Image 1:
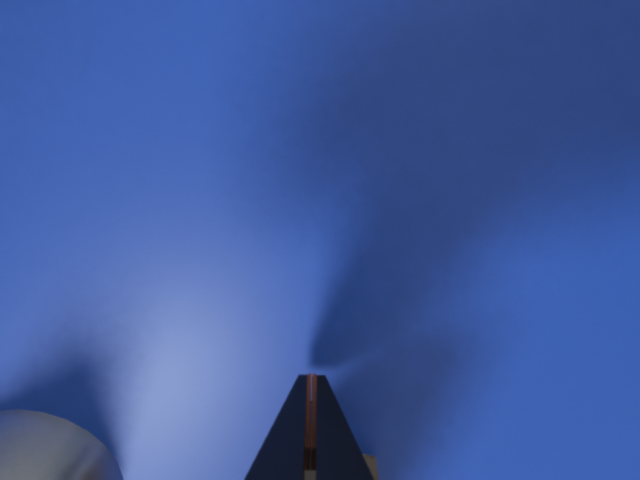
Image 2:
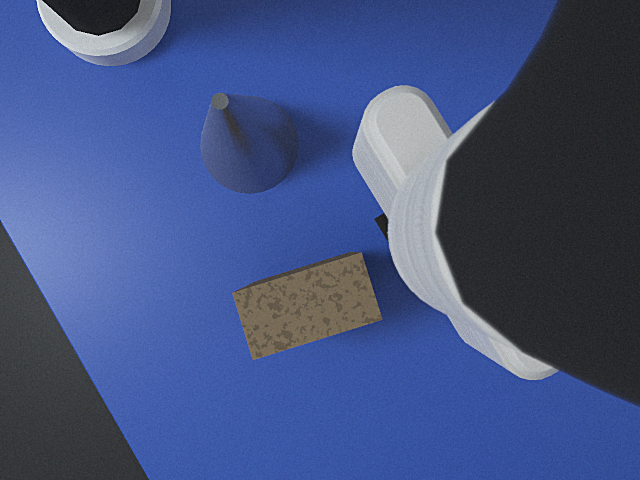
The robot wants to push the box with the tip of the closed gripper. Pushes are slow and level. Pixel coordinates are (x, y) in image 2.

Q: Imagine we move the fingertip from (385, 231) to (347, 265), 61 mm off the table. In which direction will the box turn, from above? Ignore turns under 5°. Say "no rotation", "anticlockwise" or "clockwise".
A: no rotation

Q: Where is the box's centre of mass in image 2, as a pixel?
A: (309, 297)
